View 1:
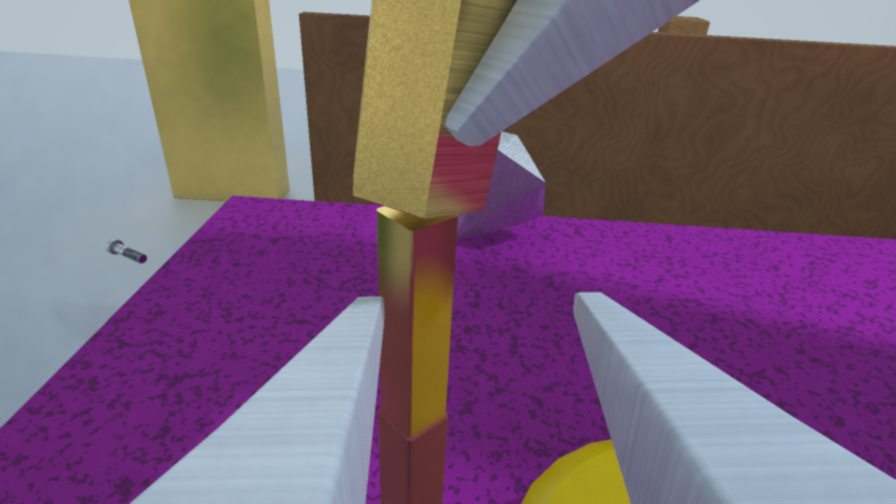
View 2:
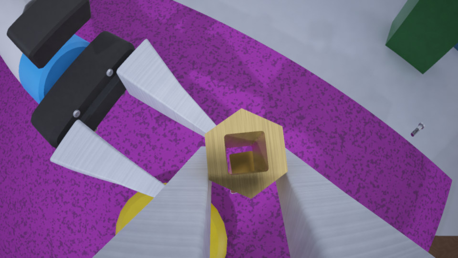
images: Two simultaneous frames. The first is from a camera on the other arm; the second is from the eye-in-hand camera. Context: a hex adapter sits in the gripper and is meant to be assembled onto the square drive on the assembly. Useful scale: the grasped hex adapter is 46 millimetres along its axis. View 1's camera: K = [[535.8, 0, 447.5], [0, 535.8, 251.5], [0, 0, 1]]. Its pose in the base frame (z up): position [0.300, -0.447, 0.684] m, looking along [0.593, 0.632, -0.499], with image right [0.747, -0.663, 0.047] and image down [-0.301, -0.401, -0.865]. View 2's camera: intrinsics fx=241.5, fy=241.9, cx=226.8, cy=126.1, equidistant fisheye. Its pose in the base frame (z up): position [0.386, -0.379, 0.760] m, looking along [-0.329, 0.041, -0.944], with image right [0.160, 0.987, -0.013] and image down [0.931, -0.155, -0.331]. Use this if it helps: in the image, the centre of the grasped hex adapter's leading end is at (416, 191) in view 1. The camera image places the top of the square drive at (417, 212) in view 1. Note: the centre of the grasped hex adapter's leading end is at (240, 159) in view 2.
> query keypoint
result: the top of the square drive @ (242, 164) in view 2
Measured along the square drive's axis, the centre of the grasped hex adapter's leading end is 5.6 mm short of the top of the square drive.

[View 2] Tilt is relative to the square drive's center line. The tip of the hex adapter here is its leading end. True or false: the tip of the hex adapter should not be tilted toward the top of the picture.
True
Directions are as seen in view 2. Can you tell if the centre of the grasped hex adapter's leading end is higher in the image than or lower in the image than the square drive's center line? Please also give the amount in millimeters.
1 mm higher
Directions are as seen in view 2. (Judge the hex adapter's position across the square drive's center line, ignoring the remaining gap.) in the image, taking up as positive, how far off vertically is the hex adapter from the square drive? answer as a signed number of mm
+1 mm
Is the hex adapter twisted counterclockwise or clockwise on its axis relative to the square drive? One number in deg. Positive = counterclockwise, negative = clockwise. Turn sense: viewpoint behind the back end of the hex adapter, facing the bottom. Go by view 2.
-4
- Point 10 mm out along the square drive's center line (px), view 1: (418, 167)
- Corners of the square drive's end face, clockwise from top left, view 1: (374, 209), (421, 194), (460, 215), (412, 232)
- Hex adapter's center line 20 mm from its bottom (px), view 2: (242, 157)
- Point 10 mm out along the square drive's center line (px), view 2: (243, 160)
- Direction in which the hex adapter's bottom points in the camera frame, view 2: [0.01, 0.18, 0.98]
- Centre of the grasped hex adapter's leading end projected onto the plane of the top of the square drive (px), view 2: (239, 161)
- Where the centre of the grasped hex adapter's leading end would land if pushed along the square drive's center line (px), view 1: (416, 216)
